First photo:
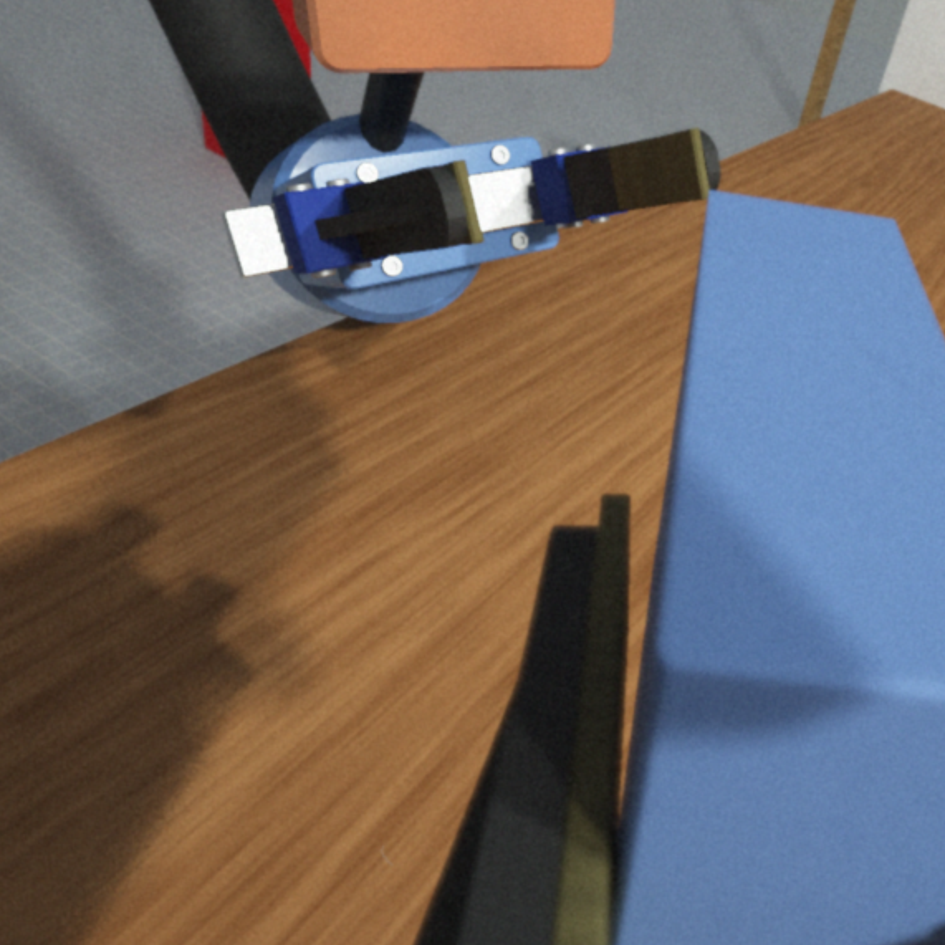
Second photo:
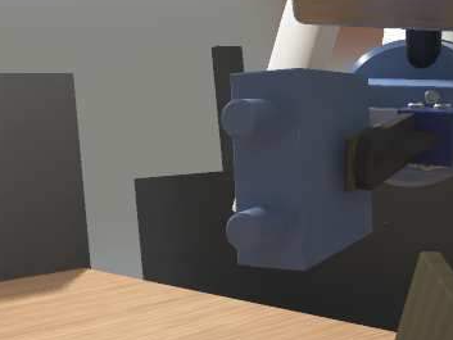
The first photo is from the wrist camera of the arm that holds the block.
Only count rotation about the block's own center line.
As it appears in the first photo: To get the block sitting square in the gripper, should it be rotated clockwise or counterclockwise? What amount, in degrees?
counterclockwise, 5°
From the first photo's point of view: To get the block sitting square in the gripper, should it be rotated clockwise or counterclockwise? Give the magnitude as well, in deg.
counterclockwise, 5°
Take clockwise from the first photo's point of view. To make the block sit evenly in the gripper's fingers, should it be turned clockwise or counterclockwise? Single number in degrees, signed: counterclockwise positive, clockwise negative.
5
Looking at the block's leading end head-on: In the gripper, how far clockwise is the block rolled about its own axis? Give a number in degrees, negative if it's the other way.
-5
